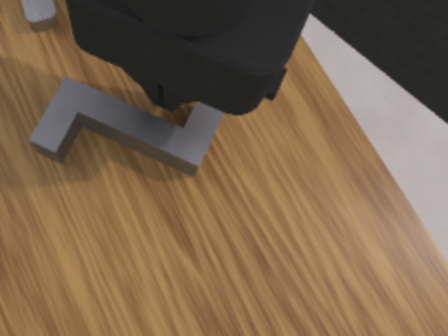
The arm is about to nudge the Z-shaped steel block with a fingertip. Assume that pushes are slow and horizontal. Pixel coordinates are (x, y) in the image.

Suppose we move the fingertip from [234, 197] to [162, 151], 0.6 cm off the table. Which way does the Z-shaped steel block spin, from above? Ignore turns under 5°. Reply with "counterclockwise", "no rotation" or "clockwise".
no rotation
